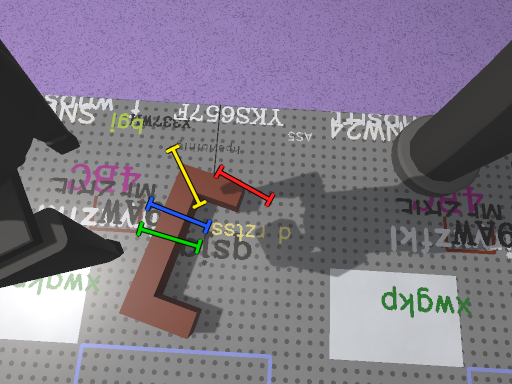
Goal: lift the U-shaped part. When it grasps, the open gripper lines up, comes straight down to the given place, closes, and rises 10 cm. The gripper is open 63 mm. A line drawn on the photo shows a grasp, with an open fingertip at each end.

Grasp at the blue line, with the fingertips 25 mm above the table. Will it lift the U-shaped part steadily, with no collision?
Yes
